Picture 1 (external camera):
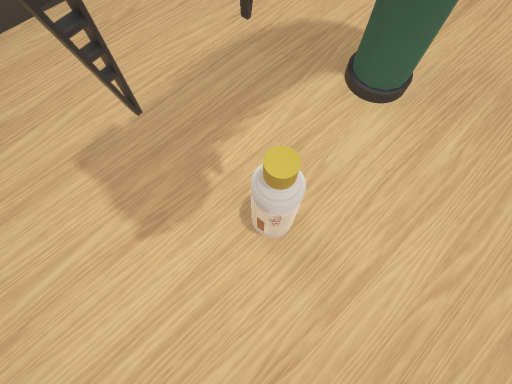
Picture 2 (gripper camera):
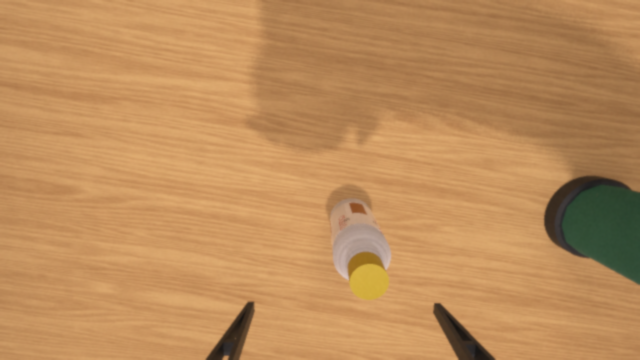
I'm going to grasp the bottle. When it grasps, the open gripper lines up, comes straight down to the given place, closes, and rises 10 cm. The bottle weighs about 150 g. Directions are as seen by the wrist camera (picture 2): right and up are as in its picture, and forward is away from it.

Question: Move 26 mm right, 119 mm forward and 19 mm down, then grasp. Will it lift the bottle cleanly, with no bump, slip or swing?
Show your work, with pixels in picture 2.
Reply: Open fingertips: (319, 269) and (411, 270)
Their height above the table: 112 mm
Way in: clear.
The fingers overlap it by 23 mm from their tips.
Width at the pads: 28 mm
Once gripped, the pads press on it about 15° from head-on.
Weight: about 150 g
Center of mass: (357, 239), 3 mm horizontally from the middle of where it's gripped
The pads can hold that.
Answer: Yes
